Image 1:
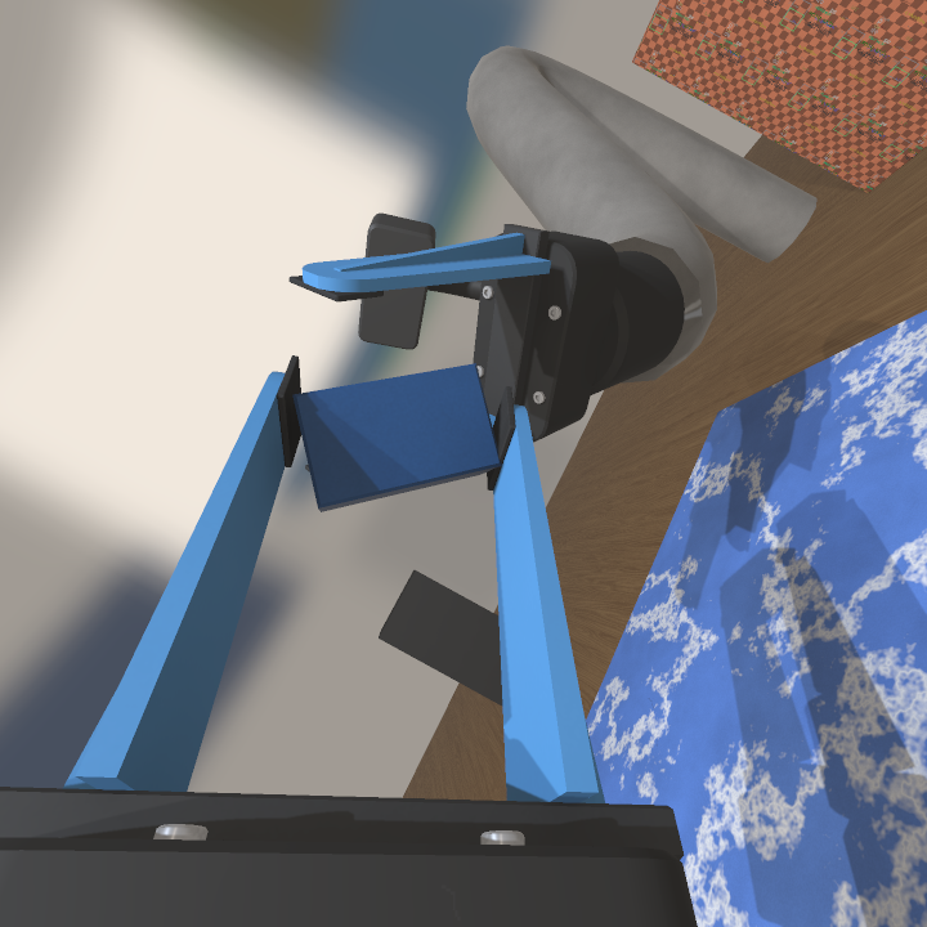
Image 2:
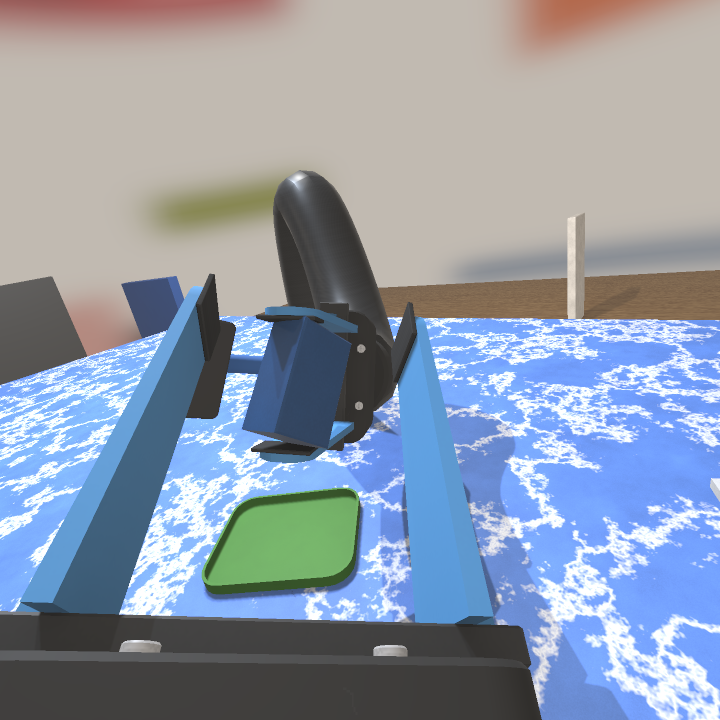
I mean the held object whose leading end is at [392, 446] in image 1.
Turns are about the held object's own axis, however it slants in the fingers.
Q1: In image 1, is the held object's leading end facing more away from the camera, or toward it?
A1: away
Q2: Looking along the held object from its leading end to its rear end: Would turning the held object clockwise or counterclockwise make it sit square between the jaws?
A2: counterclockwise
